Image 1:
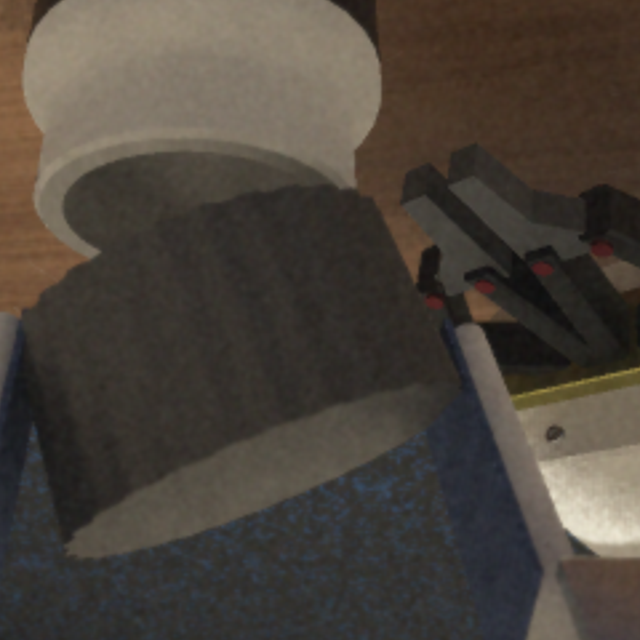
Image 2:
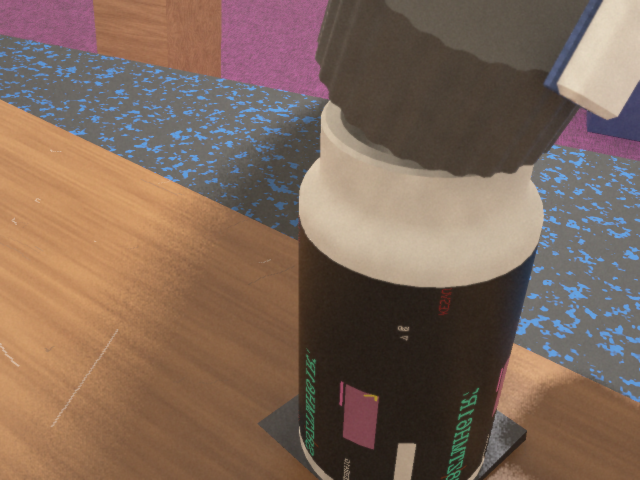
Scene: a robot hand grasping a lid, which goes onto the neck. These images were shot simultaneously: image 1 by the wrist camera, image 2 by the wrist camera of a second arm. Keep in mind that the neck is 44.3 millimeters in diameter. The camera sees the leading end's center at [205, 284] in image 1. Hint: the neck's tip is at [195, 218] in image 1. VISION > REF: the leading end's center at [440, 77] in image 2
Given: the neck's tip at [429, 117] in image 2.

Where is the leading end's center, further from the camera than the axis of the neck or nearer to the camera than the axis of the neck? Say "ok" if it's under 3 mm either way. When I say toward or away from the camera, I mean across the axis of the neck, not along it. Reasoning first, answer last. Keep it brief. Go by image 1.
Image 1: leading end at [205, 284], neck at [195, 218]
Image 2: leading end at [440, 77], neck at [429, 117]
Let g be the gap along the axis, d the offset away from image 1's camera, and s the offset to the right in image 1
s ≈ 1.9 mm
In image 1 it looks 8.4 mm out along the axis: 0.9 g + 0.44 d = 8.4
In image 2 it looks 7.7 mm out along the axis: 0.9 g - 0.34 d - 0.29 s = 7.7
Solving: g = 9.2 mm, d = 0.2 mm
So: ok
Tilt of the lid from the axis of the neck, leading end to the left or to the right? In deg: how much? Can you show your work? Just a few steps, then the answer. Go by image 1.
Leading end at [205, 284]
20 mm back along its center line: [258, 436]
If it were straight, that would be at [197, 445]
The difference has a component of 60.9 px to the right
At about 8.35 px/mm, that's 60.9 / 8.35 = 7.3 mm
Its tail end leans asin(7.3 / 20) = 21° that way, so its leading end points to the left
So: 21 deg left
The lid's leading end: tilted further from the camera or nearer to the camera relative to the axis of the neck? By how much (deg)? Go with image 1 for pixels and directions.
2 deg nearer
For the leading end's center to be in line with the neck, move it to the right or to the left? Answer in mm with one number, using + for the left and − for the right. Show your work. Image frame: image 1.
Leading end at [205, 284], neck at [195, 218]
Gap along the axis ≈ 9.3 mm
Pushed straight on, it lands at [208, 220]
Its miss has a component of 13.6 px to the right
Scale that way ≈ 7.28 px/mm
Offset = 13.6 / 7.28 = 1.9 mm
So: 1.9
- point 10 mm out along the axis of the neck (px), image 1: [191, 288]
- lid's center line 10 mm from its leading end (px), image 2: [460, 37]
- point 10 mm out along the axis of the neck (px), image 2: [434, 71]
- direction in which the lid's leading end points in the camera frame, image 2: [-0.23, 0.57, 0.79]
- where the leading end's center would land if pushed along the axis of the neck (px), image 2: [435, 121]
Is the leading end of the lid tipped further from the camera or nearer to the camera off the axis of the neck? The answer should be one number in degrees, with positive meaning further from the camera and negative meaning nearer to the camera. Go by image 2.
16
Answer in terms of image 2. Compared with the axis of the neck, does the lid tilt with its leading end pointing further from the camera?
yes
